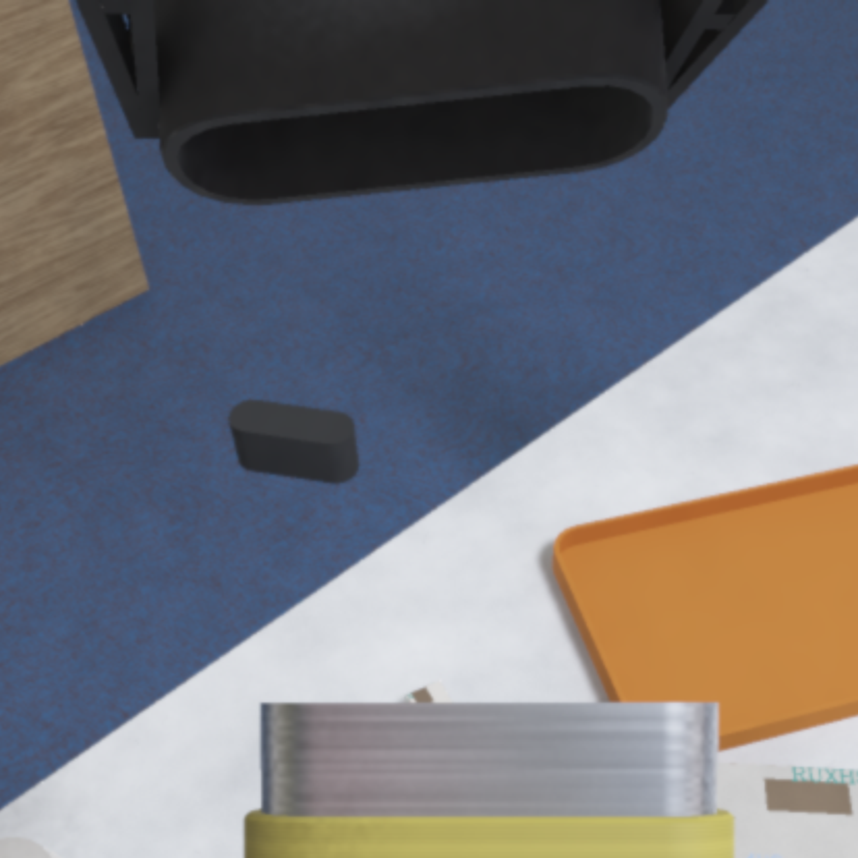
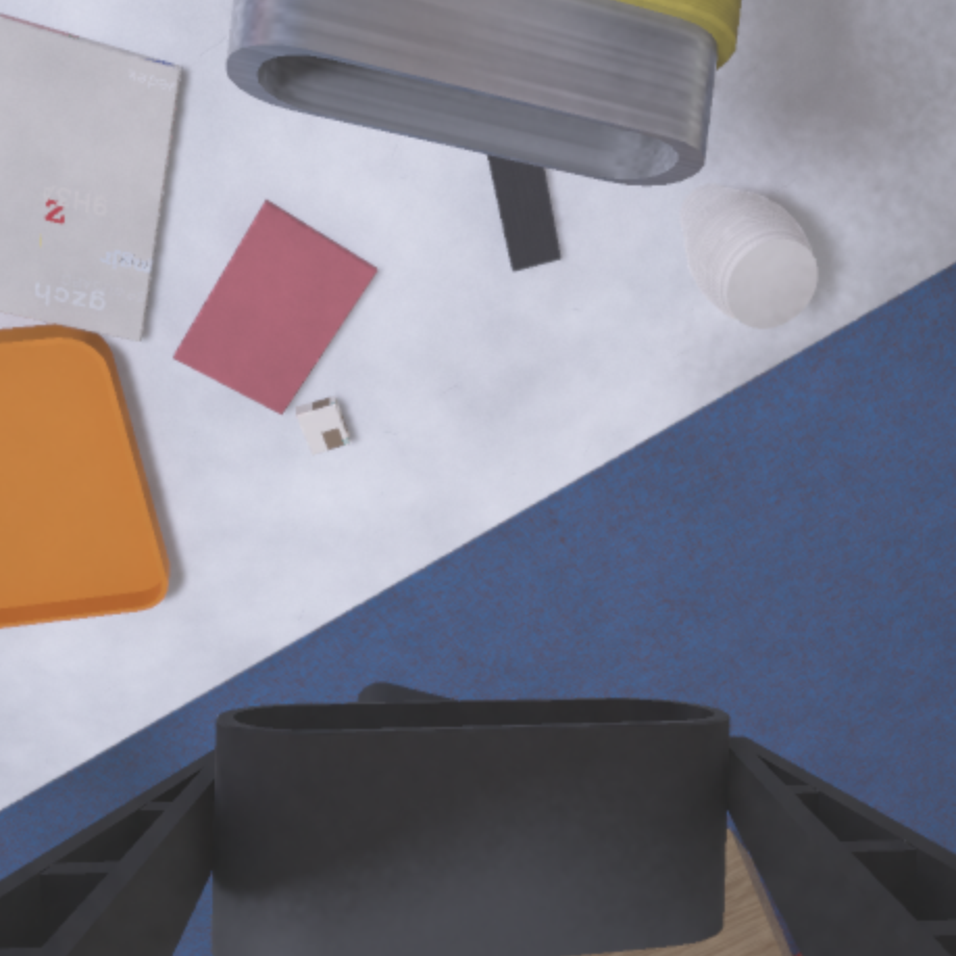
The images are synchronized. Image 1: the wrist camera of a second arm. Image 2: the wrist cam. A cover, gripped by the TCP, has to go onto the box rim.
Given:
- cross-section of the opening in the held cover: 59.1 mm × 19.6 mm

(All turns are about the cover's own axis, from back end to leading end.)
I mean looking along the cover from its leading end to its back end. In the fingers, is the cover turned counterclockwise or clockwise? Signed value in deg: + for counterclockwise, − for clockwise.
16.8
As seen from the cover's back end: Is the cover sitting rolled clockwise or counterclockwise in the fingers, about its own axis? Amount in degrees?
clockwise, 16.8°
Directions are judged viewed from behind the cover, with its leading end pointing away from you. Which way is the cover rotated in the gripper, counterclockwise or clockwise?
clockwise
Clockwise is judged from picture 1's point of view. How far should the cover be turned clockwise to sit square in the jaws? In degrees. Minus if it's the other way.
16.8
